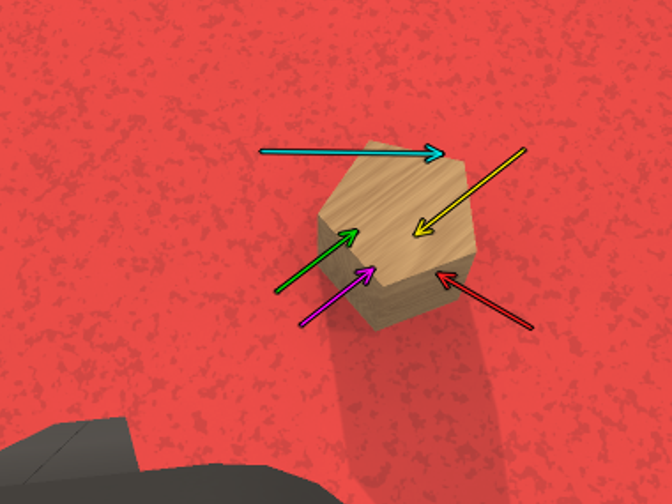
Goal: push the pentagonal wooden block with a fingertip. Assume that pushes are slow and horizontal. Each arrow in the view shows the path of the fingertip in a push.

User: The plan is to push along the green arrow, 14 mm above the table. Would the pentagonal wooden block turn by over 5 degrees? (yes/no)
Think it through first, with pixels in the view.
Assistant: The push goes from [276, 291] to [355, 231].
In the view, it goes mostly right.
The center of mass is at [397, 237]. Projected to the push's height, it's at [395, 243].
The push's line passes above the center of mass.
Pushing right, above the center of mass, turns it clockwise.
Answer: yes
